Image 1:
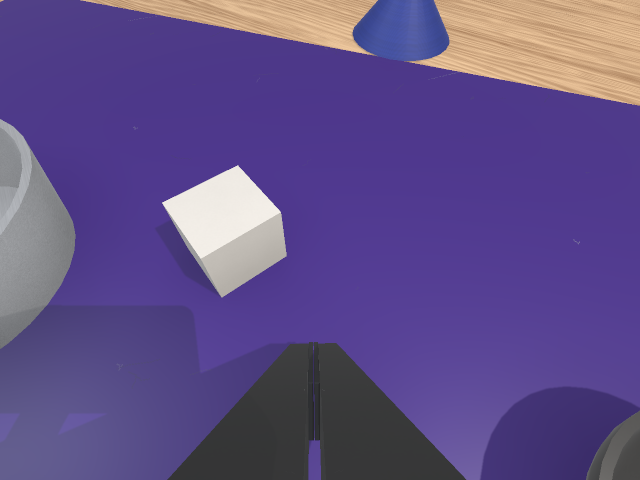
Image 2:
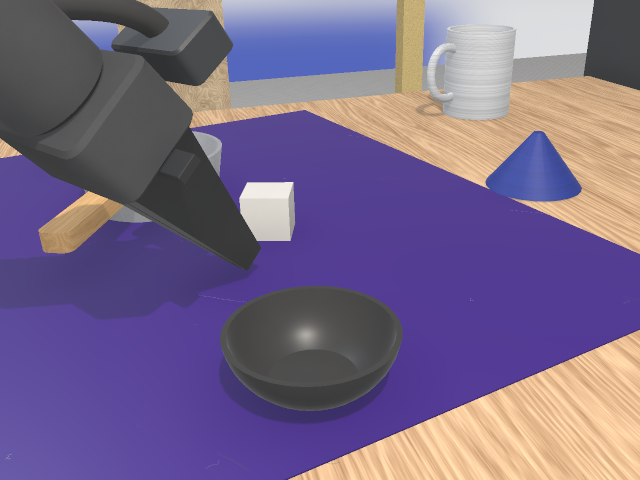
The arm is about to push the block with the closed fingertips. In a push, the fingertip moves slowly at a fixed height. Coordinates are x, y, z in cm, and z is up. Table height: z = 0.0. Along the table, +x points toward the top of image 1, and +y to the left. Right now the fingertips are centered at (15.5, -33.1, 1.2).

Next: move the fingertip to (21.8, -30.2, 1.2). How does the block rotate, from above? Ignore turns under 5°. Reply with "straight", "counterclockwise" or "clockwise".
counterclockwise

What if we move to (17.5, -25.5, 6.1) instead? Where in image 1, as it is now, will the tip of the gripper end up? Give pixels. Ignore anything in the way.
(46, 247)
